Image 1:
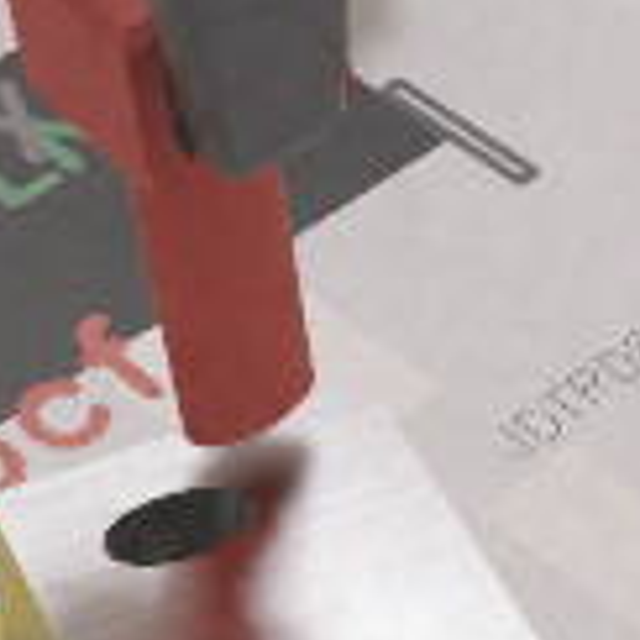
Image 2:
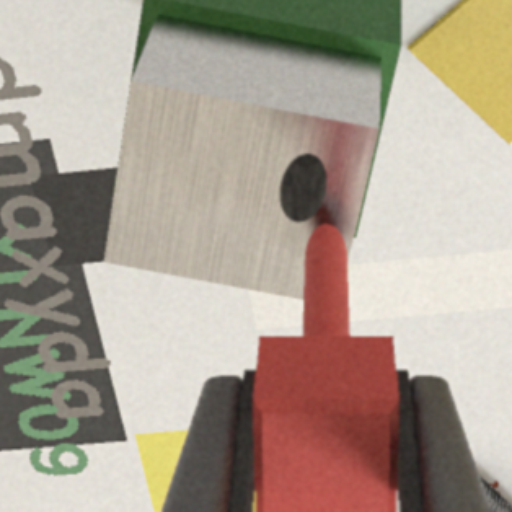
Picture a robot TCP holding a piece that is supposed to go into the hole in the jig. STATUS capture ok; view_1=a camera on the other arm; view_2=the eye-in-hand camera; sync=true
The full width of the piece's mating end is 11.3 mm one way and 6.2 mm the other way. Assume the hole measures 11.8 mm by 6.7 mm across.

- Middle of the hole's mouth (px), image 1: [178, 525]

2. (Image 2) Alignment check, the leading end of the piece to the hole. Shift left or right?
Left

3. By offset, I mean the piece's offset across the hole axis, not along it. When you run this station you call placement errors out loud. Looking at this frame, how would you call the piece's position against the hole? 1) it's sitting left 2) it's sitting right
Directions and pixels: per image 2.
2
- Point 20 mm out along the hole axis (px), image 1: [170, 333]
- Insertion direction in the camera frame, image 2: [0.05, -0.37, 0.93]
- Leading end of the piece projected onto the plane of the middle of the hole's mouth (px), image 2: [327, 240]
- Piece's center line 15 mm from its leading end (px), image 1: [223, 266]
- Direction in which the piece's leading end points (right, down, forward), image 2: [0.00, -0.27, 0.96]
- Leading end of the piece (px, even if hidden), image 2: [326, 258]
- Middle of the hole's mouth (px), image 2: [303, 188]

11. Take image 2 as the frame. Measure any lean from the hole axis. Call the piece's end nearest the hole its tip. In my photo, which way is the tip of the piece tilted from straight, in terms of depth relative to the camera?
Away from the camera
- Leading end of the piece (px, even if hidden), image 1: [250, 408]

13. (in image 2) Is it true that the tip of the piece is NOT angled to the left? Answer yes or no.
no

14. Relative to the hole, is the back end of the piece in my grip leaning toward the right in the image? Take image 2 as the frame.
Yes
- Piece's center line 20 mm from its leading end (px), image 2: [326, 337]
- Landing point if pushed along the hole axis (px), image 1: [250, 446]

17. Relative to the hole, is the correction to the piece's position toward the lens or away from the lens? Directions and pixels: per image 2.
Toward the lens
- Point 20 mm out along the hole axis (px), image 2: [292, 273]

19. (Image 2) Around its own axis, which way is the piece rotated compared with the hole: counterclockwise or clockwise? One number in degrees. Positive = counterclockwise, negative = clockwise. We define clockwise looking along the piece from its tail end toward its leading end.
11

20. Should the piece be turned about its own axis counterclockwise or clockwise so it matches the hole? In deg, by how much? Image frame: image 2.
11° clockwise
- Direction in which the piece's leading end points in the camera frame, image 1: [0.08, 0.70, 0.71]

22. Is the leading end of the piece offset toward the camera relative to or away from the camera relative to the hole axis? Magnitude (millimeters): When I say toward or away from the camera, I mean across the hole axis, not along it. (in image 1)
7.7 mm away

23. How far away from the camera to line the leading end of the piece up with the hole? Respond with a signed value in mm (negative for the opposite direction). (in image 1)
-7.7
